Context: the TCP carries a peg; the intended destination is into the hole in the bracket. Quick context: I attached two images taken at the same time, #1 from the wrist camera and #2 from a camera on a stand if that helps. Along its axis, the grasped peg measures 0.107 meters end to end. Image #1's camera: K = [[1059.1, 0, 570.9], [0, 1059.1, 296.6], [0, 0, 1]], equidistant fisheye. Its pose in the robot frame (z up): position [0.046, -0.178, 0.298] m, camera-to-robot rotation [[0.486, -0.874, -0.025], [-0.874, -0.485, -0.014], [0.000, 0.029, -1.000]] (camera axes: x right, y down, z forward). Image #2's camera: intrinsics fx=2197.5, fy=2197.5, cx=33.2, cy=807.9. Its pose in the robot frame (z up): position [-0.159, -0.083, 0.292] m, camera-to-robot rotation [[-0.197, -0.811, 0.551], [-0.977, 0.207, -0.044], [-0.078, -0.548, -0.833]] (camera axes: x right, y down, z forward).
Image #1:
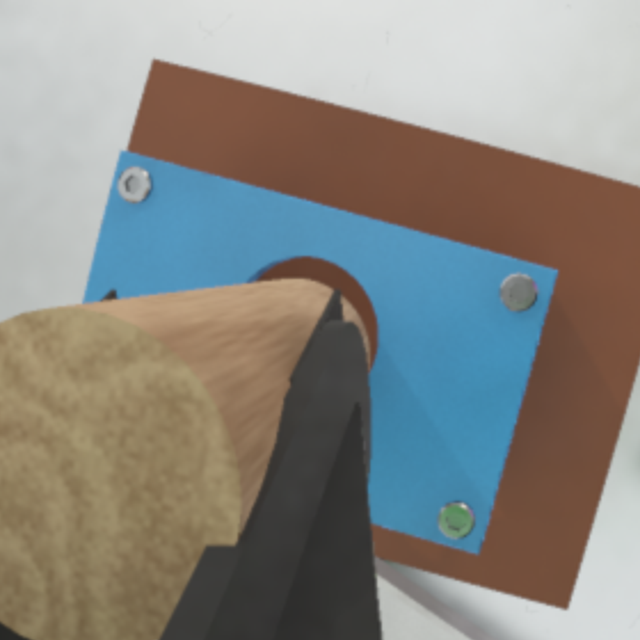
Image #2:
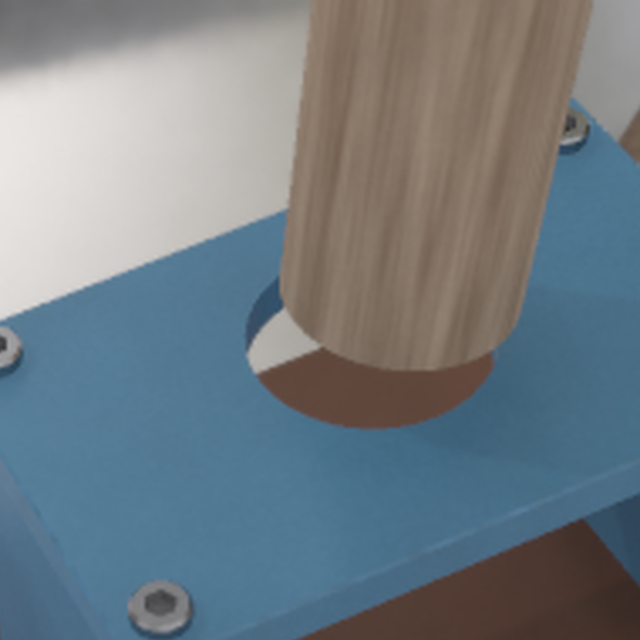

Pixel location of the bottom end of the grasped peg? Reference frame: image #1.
(294, 354)

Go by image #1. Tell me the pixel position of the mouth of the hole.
(302, 334)

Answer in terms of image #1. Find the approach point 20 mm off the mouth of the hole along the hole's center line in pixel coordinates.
(271, 342)

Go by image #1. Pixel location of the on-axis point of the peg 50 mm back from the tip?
(232, 391)

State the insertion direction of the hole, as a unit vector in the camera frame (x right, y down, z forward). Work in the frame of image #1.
[0.00, -0.03, 1.00]

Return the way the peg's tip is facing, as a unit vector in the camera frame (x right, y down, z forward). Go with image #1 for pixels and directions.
[-0.10, -0.04, 0.99]

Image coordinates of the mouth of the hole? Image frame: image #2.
(371, 335)

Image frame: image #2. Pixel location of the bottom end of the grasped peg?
(400, 288)

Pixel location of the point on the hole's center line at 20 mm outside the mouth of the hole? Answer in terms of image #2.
(381, 196)

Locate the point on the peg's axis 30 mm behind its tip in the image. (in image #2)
(442, 45)

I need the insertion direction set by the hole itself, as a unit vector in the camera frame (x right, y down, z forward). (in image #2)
[0.08, 0.55, 0.83]

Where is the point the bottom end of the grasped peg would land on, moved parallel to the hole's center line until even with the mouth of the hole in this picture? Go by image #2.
(395, 345)

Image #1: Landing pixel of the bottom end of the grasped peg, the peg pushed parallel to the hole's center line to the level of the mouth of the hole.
(306, 351)

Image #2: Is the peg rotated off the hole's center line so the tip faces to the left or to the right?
left

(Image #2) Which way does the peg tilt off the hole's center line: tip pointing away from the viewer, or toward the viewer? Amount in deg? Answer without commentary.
toward, 4°

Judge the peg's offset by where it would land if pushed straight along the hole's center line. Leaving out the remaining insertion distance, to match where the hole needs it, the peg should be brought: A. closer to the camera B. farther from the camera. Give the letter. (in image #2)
B

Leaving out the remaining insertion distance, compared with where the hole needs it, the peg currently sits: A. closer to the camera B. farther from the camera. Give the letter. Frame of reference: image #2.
A

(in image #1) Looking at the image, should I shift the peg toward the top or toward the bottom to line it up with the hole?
Shift it toward the top of the image.

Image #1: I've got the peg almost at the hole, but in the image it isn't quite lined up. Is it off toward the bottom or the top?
bottom
